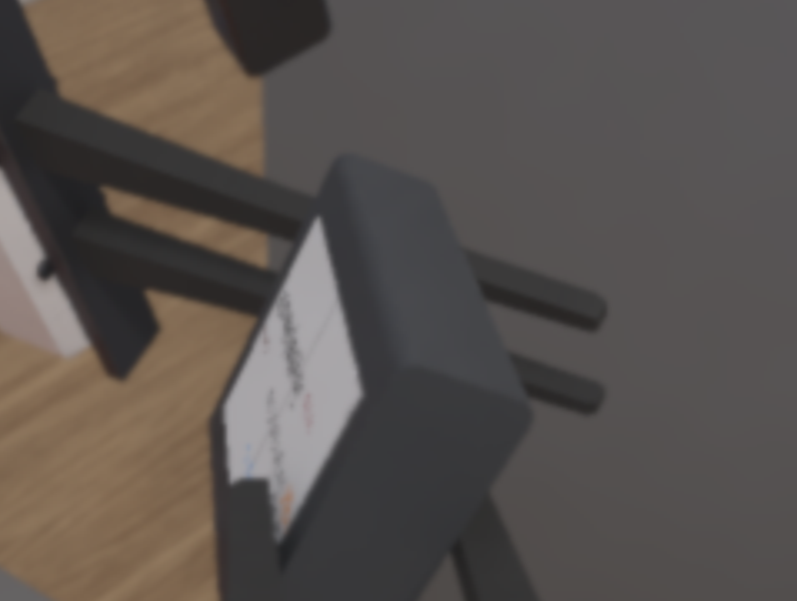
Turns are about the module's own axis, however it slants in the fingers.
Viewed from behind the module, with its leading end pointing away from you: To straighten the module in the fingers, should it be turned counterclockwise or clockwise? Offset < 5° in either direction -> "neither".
counterclockwise
